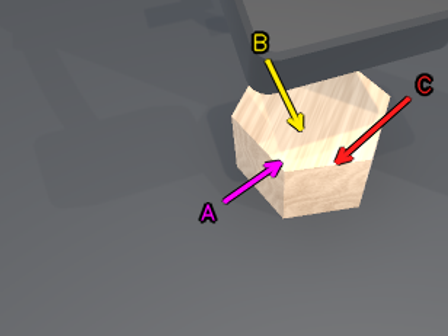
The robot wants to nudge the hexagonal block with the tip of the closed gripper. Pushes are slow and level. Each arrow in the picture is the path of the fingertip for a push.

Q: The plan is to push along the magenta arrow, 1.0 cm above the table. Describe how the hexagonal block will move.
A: It slides along with almost no turn.

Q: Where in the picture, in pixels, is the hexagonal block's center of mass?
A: (310, 132)

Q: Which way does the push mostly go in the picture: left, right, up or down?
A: right

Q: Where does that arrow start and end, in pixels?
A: From (225, 201) to (279, 163)
